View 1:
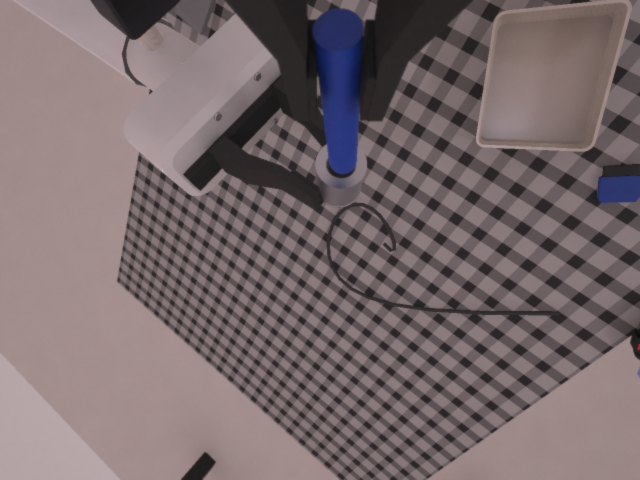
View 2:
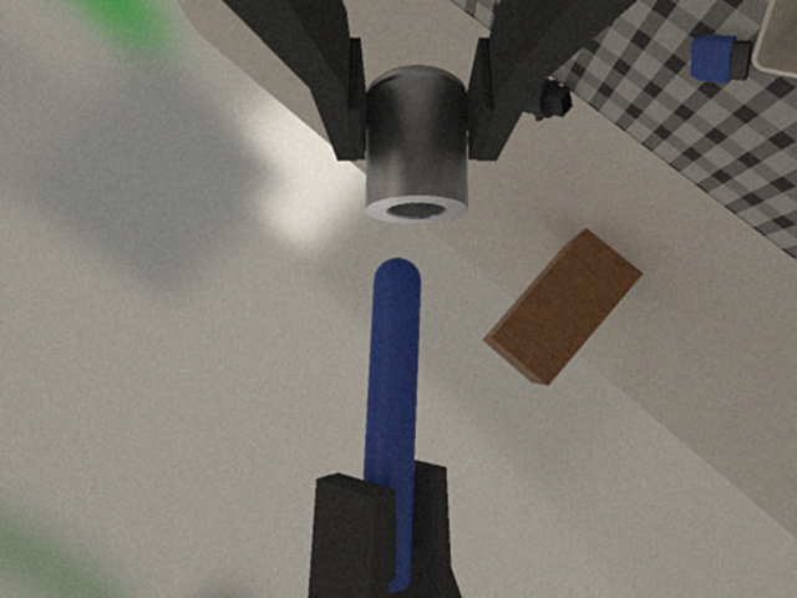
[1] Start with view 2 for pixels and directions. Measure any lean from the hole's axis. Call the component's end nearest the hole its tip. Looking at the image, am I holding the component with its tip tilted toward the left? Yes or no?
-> No
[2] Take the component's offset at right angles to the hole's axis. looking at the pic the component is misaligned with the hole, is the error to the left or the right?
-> to the left
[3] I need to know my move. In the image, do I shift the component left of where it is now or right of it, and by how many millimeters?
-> Right of it, 4.8 mm
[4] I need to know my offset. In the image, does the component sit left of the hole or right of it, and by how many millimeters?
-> Left of it, 4.8 mm
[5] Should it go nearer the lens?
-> Yes
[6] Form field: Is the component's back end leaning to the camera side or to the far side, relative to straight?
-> The back end leans 4° to the camera side.
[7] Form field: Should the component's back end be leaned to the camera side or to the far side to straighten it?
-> The back end should be leaned 4° to the far side.
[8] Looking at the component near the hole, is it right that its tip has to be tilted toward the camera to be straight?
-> Yes
